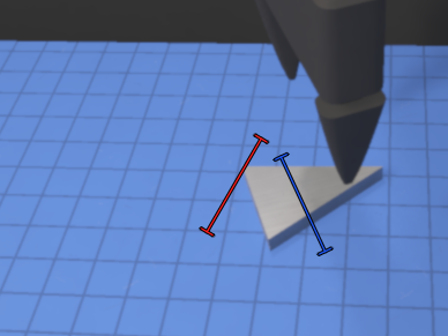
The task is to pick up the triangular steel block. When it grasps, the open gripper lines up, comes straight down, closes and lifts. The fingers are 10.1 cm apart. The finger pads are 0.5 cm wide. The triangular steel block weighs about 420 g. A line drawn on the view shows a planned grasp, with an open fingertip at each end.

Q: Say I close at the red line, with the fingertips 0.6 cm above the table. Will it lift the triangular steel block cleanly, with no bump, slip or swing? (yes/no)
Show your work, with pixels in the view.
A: Open fingertips: (207, 231) and (261, 138)
Way in: clear.
The fingers overlap it by 0.8 cm from their tips.
They only catch its edge, so the first finger pushes it aside.
Answer: no
